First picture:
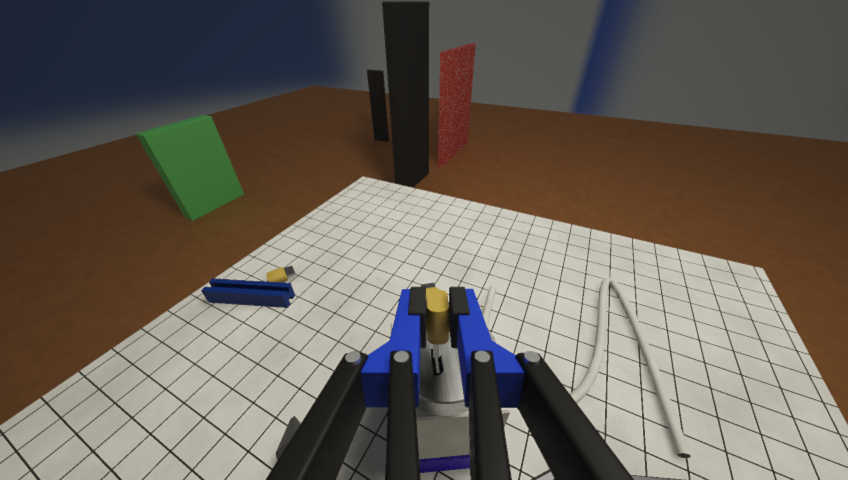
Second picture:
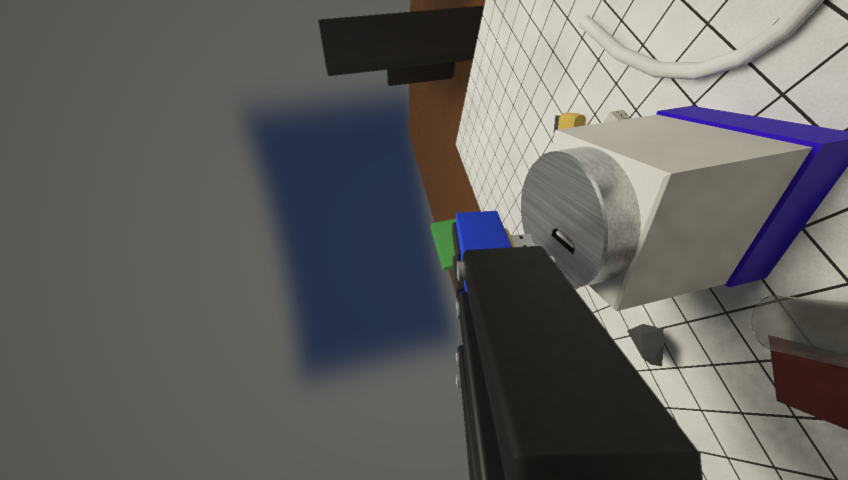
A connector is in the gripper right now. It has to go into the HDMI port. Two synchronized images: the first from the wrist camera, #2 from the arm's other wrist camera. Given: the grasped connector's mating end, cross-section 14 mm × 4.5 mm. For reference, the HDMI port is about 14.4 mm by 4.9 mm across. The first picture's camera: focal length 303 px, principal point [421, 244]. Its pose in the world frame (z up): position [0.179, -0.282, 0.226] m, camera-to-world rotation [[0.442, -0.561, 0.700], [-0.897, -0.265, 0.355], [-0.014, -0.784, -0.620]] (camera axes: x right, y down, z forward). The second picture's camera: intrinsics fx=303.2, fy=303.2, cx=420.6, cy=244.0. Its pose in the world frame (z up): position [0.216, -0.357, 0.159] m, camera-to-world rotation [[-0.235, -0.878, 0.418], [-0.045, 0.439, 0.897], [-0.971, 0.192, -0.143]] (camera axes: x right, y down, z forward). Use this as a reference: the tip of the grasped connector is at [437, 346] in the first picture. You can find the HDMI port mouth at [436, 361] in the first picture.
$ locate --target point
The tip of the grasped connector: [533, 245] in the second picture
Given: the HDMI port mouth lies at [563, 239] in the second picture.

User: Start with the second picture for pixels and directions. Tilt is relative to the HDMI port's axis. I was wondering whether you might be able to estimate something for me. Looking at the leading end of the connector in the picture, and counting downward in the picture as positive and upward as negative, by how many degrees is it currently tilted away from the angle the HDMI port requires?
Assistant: +8.8°
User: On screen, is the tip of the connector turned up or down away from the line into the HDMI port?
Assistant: down
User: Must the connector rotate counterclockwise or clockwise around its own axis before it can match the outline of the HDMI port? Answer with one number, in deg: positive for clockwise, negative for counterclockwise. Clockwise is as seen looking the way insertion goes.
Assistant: -5.2
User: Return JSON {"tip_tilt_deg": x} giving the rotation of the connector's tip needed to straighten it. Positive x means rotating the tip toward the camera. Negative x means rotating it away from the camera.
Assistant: {"tip_tilt_deg": -10.0}
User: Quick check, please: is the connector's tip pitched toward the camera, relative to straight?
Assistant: Yes
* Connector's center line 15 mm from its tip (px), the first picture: [437, 321]
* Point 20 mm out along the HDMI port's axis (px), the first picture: [437, 337]
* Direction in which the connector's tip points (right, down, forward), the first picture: [0.02, 0.91, 0.42]
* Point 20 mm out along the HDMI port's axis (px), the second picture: [516, 249]
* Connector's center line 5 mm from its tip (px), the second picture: [520, 246]
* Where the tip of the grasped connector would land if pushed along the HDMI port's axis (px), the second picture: [563, 239]
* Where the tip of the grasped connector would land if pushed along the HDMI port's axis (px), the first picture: [437, 361]
